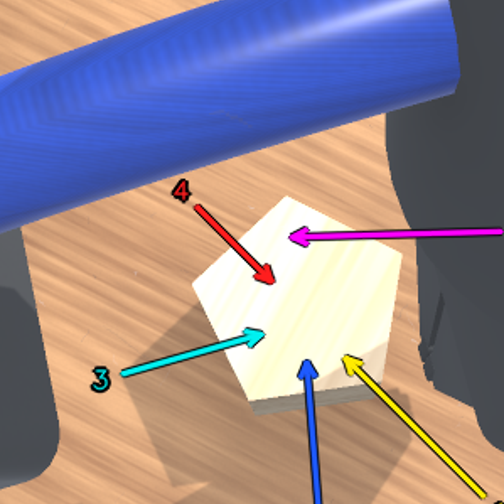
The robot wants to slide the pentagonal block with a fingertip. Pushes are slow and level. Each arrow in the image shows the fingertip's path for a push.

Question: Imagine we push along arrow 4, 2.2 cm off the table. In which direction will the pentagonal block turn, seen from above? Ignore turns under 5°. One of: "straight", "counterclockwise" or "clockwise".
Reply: straight
